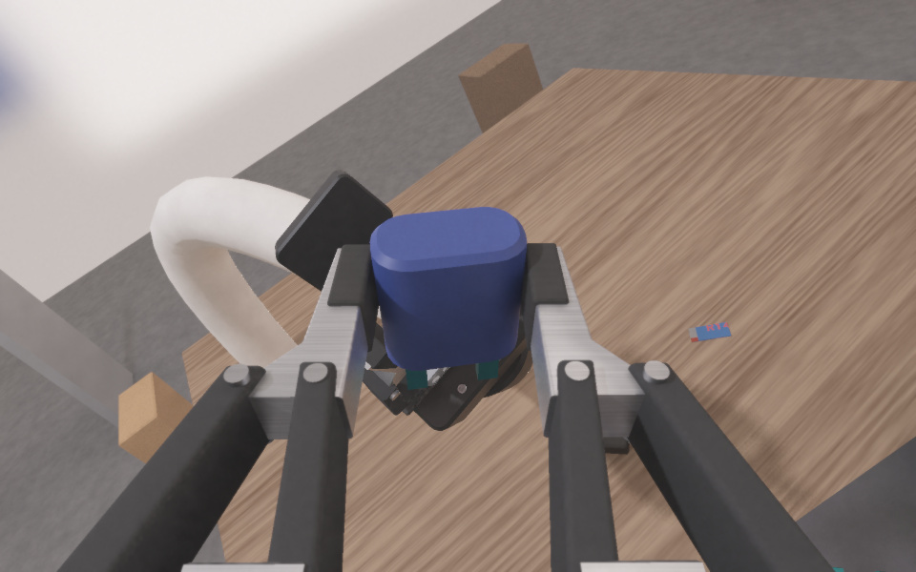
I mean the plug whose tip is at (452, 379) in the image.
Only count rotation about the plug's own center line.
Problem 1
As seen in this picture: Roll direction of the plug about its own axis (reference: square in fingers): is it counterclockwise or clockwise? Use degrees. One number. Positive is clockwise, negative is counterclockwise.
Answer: -9
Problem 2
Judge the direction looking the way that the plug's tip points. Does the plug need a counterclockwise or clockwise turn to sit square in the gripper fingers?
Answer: clockwise
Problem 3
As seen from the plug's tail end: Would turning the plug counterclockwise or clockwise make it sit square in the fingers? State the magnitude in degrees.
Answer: clockwise, 9 deg
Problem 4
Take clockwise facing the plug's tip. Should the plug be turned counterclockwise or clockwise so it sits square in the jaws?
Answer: counterclockwise
